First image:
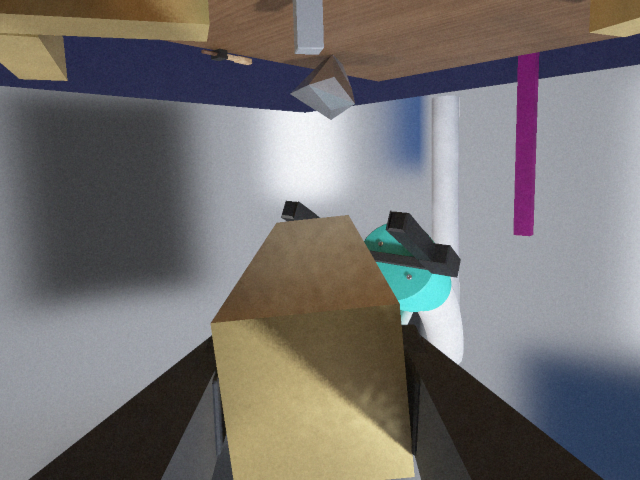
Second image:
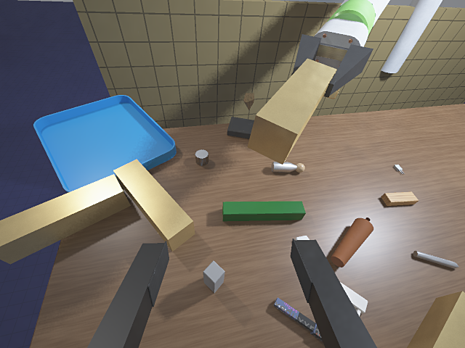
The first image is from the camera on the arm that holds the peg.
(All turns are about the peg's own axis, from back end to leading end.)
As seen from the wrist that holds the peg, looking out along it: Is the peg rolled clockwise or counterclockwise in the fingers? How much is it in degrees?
Counterclockwise, 6°
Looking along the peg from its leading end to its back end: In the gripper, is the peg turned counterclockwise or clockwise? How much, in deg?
Clockwise, 6°
